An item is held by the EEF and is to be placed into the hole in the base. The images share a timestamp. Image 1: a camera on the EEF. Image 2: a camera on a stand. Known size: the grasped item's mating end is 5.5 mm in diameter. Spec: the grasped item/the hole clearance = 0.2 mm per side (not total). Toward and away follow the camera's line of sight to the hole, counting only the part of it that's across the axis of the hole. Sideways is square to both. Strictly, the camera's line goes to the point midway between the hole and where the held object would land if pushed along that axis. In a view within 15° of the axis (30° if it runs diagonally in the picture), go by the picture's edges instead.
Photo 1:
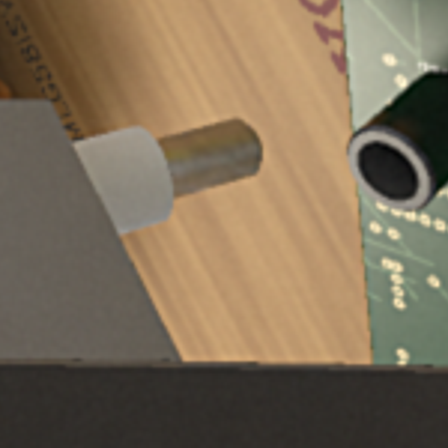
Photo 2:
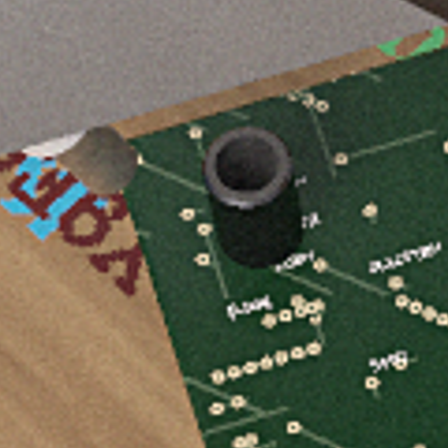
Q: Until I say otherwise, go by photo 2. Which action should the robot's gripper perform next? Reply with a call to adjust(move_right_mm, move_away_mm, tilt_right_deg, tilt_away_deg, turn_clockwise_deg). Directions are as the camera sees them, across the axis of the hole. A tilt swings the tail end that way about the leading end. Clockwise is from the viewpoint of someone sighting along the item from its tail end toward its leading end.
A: adjust(11.7, 0.0, 21, -5, 0)
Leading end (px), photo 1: x=250, y=144
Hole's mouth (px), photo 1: x=387, y=171
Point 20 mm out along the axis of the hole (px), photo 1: x=257, y=295
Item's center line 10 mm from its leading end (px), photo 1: x=157, y=171
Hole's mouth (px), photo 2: x=247, y=164
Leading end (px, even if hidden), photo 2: x=115, y=172
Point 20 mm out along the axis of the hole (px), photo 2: x=222, y=45
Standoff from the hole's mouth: 3.6 mm
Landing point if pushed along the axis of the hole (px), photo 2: x=121, y=193
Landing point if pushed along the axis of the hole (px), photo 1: x=272, y=127
